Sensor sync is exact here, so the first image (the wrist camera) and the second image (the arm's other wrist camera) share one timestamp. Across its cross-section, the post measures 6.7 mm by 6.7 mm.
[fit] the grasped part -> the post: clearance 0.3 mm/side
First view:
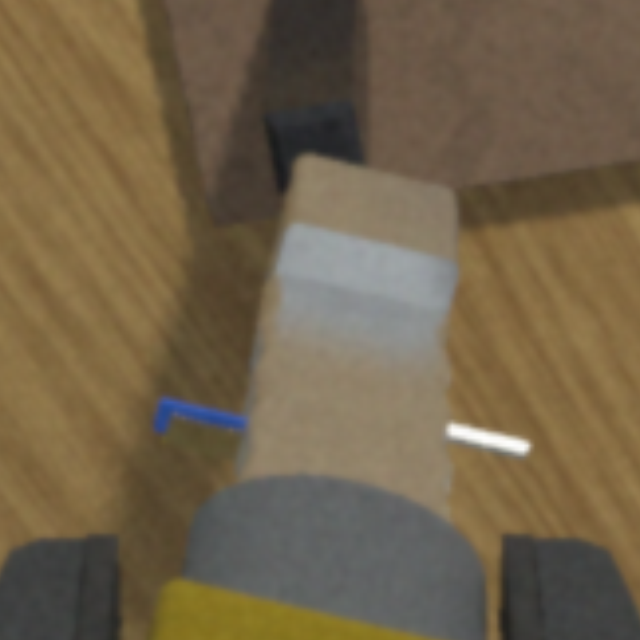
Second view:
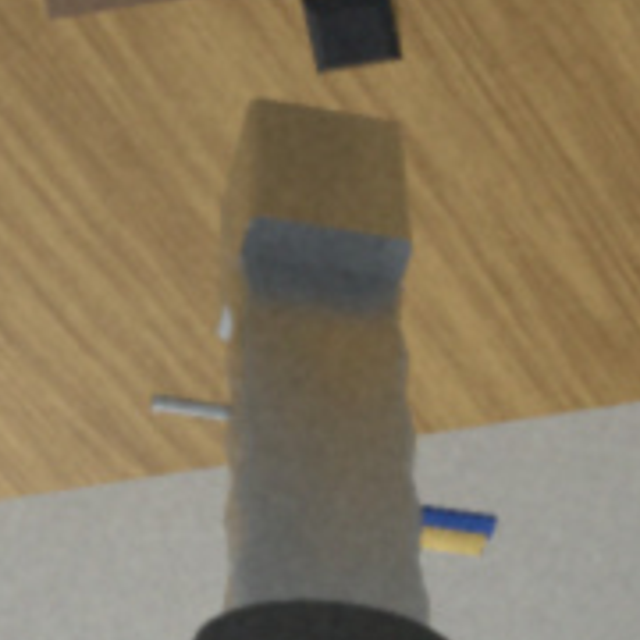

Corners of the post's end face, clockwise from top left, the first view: (276, 128), (342, 117), (353, 178), (288, 188)
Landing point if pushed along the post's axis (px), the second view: (308, 44)
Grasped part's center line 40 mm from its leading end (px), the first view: (340, 520)

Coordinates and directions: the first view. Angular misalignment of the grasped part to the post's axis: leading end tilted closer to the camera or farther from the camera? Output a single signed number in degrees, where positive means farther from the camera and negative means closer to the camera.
4

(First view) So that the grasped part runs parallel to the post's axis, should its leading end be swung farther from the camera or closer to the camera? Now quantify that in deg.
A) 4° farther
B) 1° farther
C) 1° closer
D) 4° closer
D
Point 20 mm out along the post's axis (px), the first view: (307, 274)

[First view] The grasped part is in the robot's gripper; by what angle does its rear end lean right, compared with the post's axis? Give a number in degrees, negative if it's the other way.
-1

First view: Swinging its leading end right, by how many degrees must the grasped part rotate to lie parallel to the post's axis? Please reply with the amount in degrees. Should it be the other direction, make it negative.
-1
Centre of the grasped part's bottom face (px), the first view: (359, 244)

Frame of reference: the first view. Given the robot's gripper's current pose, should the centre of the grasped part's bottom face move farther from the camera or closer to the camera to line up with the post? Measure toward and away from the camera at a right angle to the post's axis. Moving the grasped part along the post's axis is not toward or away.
Farther
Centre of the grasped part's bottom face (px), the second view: (309, 167)
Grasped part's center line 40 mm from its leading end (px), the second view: (326, 597)
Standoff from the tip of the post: 17 mm
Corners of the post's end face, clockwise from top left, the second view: (315, 15), (378, 4), (389, 58), (327, 68)
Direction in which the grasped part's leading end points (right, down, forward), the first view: [0.04, -0.25, 0.97]
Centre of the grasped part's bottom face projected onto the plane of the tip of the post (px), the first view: (361, 145)

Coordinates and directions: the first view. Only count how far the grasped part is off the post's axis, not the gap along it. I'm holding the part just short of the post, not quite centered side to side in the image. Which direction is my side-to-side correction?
Leftward.

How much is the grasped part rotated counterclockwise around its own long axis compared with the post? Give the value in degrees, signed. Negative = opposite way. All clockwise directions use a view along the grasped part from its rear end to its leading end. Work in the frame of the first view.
-24

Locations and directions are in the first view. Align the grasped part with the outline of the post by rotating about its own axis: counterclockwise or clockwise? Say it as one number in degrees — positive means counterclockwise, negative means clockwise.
24
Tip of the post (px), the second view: (352, 36)
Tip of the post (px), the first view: (315, 153)

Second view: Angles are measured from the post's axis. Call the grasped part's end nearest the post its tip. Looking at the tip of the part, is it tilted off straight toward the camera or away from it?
Toward
